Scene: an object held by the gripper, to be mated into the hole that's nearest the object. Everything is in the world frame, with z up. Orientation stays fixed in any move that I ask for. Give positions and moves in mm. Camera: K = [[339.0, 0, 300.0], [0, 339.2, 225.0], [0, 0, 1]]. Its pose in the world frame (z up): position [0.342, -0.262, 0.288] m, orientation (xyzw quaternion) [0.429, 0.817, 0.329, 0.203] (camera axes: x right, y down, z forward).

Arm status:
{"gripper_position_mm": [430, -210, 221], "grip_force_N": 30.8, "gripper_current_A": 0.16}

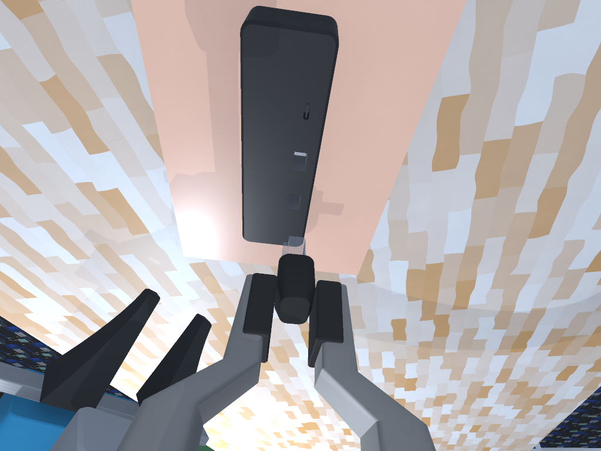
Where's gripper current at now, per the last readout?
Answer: 0.16 A
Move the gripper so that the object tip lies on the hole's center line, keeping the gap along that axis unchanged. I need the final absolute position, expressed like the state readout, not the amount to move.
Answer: [430, -212, 221]
